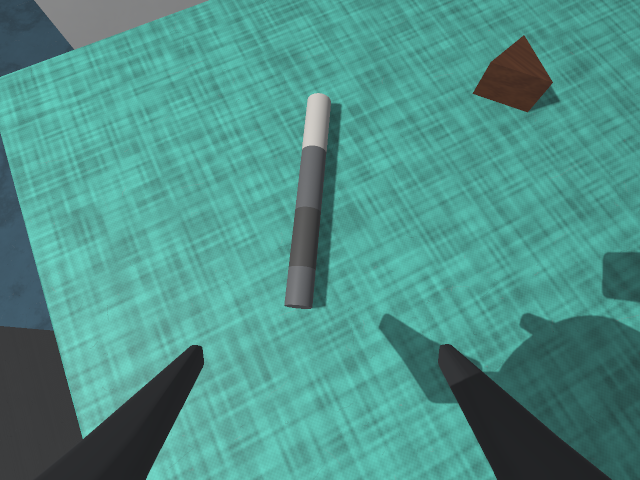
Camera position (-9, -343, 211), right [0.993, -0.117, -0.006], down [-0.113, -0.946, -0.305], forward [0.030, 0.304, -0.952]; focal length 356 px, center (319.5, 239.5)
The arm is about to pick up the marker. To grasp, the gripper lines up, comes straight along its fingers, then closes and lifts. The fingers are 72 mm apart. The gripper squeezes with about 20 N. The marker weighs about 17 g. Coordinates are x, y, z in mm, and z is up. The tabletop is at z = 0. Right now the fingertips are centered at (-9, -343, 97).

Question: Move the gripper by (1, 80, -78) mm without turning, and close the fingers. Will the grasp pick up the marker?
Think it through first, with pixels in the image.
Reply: Open fingertips: (245, 211) and (369, 210)
Their height above the table: 19 mm
Way in: clear.
Between the pads: nothing. They close 1 mm short of it.
Answer: No
